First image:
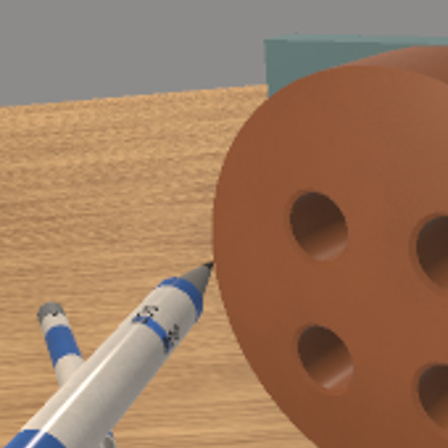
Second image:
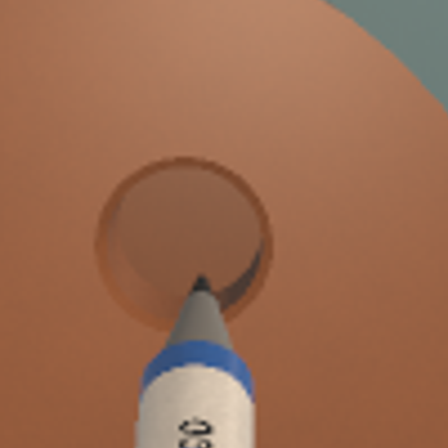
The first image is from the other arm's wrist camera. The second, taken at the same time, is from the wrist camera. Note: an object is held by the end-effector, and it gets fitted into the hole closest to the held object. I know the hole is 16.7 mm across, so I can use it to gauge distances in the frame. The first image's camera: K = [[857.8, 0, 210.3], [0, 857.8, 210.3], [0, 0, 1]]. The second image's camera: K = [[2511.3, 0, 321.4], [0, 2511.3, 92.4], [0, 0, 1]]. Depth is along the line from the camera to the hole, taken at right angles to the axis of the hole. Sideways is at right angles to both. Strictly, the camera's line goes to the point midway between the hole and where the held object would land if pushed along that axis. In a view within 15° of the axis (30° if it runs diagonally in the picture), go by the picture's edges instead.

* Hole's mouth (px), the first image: (315, 228)
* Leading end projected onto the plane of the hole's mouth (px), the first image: (312, 215)
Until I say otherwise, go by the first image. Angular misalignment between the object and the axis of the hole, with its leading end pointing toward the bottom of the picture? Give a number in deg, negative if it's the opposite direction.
-12.1
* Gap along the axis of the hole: 33.9 mm
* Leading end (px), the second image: (202, 279)
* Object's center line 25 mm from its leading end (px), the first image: (164, 317)
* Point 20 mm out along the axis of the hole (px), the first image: (259, 255)
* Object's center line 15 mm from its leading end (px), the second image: (198, 367)
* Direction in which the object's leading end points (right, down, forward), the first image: [0.33, -0.33, 0.88]
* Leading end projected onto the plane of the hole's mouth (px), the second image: (211, 238)
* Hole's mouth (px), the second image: (183, 245)
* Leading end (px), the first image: (211, 263)
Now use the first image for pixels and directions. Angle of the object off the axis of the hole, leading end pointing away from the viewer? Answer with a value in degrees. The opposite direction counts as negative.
20.7
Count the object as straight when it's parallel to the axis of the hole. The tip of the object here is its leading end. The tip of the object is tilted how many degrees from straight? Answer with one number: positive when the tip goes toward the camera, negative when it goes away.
-20.7°
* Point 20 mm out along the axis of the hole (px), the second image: (176, 269)
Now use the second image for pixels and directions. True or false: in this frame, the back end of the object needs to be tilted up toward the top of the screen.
True
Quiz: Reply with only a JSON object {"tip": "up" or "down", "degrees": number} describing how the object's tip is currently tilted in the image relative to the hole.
{"tip": "up", "degrees": 23.9}
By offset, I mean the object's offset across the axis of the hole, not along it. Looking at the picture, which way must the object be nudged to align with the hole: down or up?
Down
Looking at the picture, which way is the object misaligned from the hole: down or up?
Up
